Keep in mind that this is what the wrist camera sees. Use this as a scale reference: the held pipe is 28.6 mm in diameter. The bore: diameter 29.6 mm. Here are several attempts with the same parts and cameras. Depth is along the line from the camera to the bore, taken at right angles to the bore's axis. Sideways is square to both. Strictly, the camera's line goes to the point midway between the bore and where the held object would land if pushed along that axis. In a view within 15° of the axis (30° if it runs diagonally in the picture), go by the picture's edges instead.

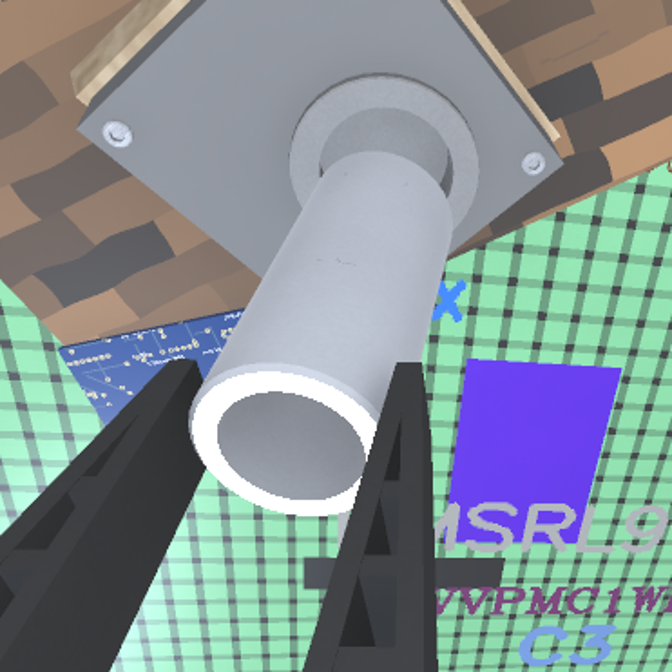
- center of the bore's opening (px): (387, 173)
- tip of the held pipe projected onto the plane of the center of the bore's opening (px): (376, 174)
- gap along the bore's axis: 21.1 mm

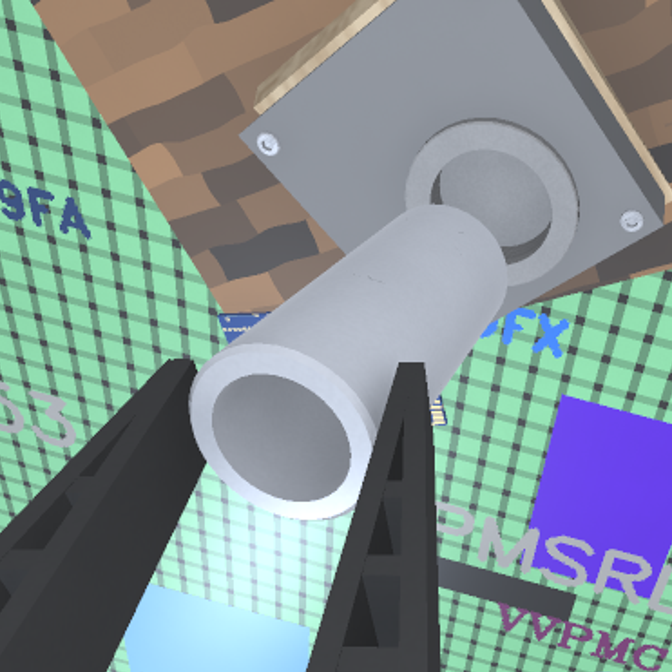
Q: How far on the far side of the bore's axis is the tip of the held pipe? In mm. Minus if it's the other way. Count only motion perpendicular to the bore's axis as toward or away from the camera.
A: 2.1
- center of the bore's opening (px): (490, 210)
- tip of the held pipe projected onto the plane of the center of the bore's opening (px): (470, 209)
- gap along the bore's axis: 30.2 mm

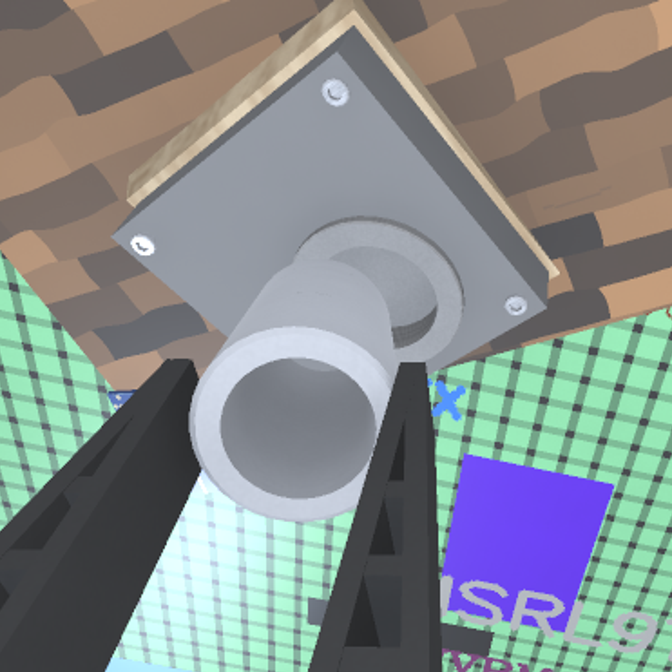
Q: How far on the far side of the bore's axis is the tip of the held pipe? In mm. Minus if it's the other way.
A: -4.0
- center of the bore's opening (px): (376, 300)
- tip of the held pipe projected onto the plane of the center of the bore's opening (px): (343, 273)
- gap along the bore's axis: 21.2 mm

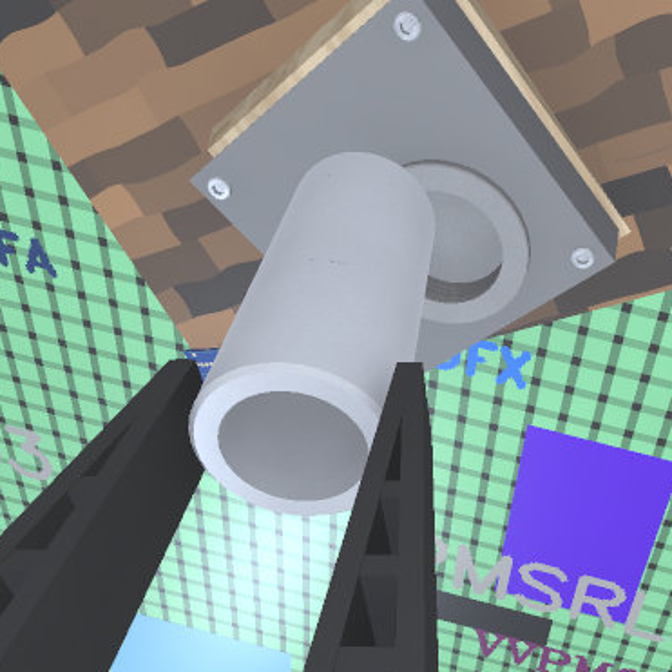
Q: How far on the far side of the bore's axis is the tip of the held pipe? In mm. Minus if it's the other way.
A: -10.3
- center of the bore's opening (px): (441, 249)
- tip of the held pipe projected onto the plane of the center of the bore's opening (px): (394, 176)
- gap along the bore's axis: 22.3 mm

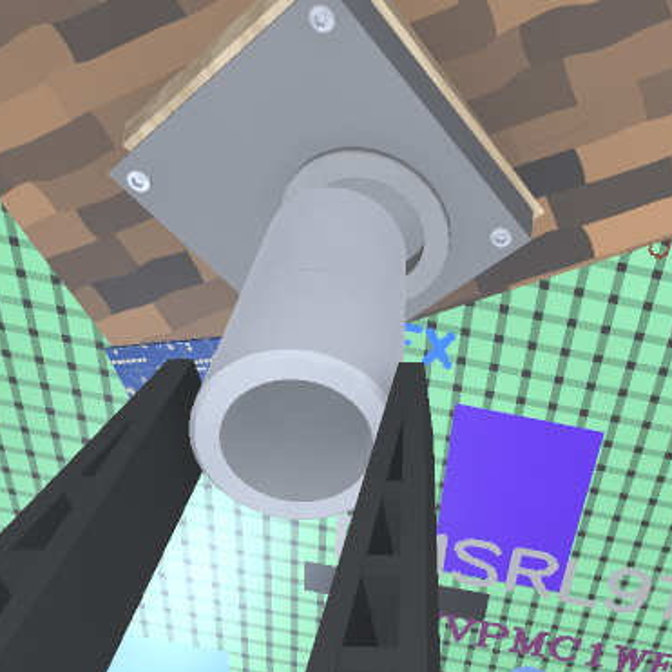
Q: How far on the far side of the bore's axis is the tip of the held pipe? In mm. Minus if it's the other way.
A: -11.1
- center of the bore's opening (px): (365, 234)
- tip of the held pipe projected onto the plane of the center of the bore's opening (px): (365, 189)
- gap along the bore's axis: 32.4 mm

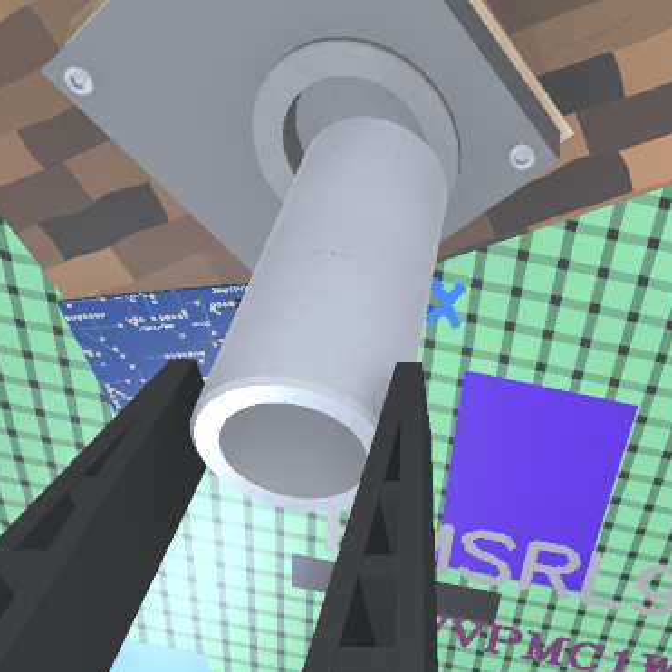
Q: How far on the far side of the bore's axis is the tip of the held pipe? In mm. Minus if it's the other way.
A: 0.5
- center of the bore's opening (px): (356, 151)
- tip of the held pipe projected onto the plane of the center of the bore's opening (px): (383, 169)
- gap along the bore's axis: 8.2 mm

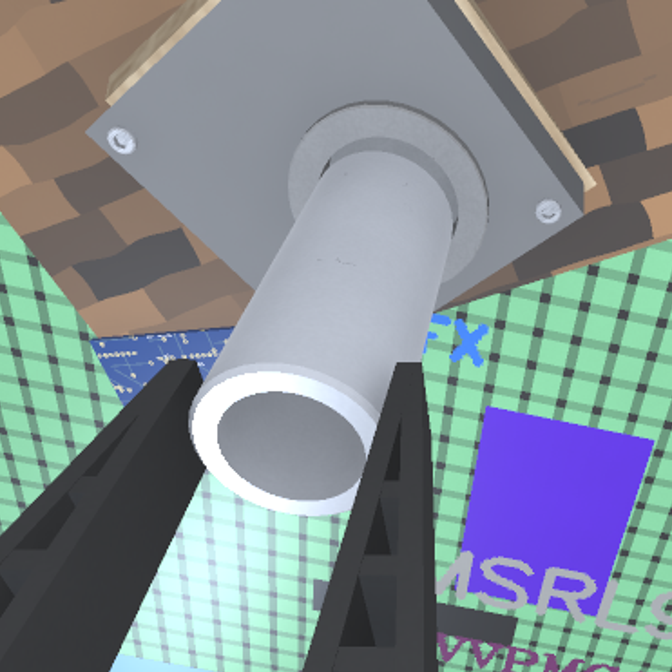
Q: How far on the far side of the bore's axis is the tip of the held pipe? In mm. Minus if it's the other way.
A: 0.0
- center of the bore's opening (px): (388, 206)
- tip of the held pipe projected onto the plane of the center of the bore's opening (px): (388, 206)
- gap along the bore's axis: 5.9 mm

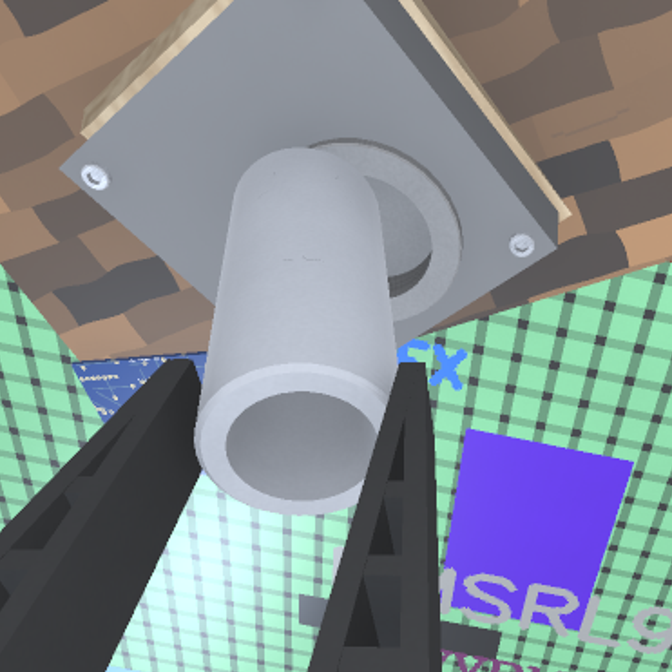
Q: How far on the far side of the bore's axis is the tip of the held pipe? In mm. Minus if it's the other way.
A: -1.4
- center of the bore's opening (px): (362, 240)
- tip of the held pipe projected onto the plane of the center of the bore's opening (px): (312, 208)
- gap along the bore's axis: 3.5 mm
